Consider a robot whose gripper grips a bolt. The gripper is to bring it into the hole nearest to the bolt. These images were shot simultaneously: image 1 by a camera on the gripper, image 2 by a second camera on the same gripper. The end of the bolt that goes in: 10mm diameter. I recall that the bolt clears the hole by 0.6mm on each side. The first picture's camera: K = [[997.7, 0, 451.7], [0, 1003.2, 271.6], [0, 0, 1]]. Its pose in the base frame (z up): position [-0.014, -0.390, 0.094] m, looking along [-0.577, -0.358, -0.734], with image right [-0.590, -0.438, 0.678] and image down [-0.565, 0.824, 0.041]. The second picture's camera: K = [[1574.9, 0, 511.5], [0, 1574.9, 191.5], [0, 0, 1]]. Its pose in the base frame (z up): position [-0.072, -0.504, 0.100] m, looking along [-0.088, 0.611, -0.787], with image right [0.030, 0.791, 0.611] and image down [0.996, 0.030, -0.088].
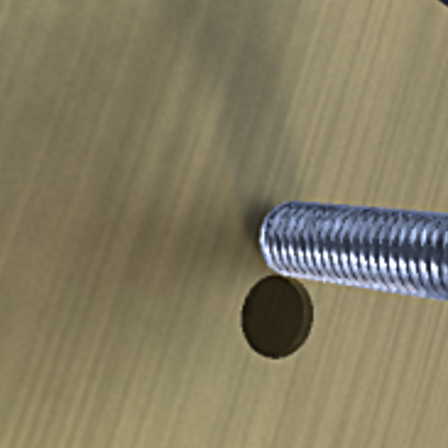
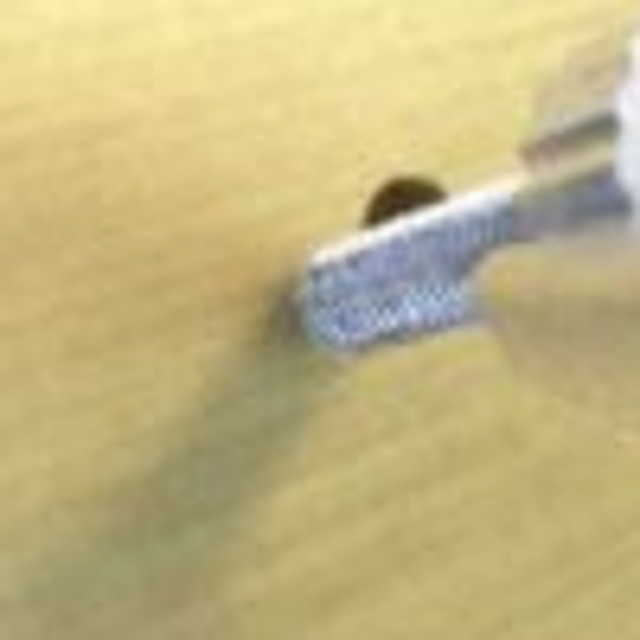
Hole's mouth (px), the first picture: (278, 316)
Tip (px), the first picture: (287, 237)
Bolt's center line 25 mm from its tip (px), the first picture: (428, 254)
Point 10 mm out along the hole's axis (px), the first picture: (322, 322)
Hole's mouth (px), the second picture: (414, 235)
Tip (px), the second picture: (346, 301)
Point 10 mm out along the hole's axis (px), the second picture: (479, 228)
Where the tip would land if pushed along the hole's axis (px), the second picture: (334, 301)
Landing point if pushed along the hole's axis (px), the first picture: (279, 237)

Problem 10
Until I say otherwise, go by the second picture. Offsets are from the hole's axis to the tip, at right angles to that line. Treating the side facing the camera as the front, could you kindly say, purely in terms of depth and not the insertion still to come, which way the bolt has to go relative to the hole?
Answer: Toward the back

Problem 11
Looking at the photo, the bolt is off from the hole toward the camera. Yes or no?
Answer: Yes

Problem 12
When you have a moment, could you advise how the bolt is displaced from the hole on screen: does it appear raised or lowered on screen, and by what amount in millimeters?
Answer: Lowered, 5.2 mm

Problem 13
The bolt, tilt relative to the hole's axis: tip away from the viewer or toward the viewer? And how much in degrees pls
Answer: 0 deg

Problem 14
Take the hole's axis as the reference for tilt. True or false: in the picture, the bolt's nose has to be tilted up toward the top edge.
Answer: True

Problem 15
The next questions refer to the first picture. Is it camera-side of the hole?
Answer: Yes.

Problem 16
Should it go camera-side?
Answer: No.
